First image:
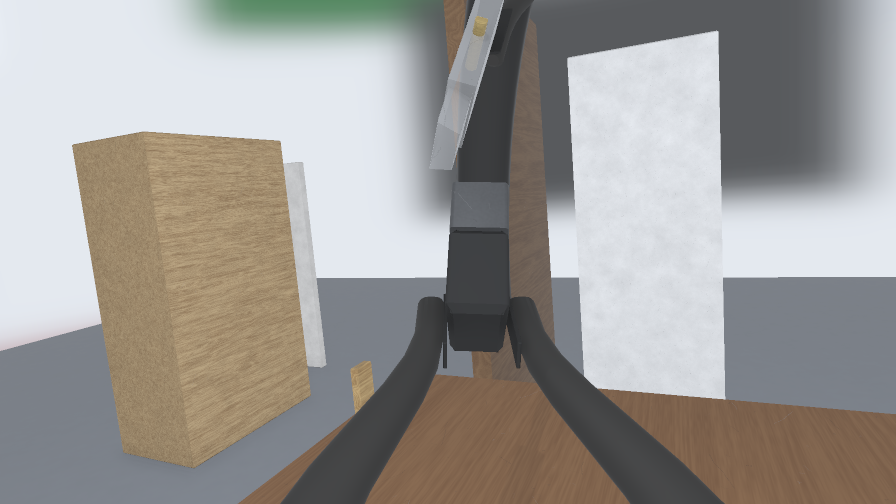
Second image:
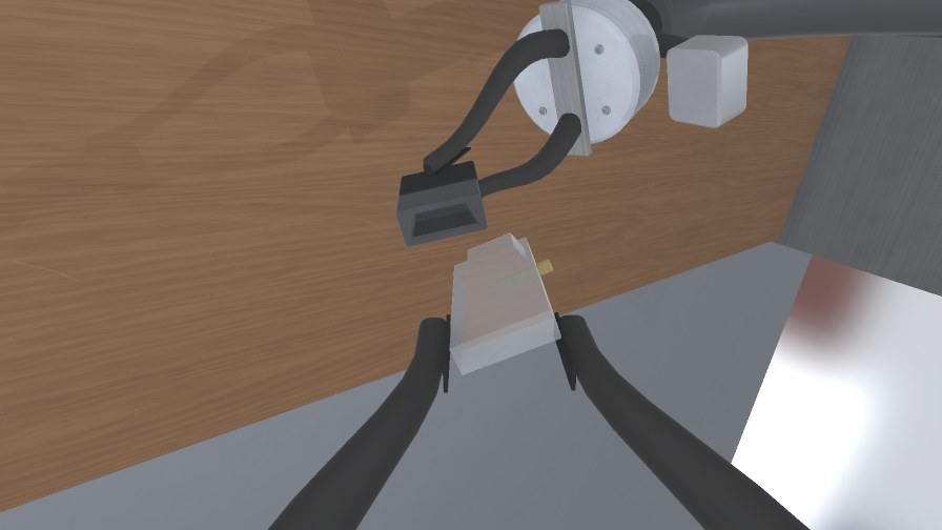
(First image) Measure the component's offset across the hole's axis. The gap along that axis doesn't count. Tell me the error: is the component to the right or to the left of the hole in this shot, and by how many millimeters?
To the left, 11.3 millimeters
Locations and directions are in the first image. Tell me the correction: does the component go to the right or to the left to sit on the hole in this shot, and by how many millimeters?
To the right, 11.3 millimeters
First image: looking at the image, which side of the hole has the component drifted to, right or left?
left
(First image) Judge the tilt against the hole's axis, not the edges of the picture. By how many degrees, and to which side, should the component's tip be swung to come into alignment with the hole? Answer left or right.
11 degrees, right
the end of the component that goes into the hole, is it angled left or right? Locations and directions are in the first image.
left
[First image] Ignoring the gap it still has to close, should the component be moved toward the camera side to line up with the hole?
No
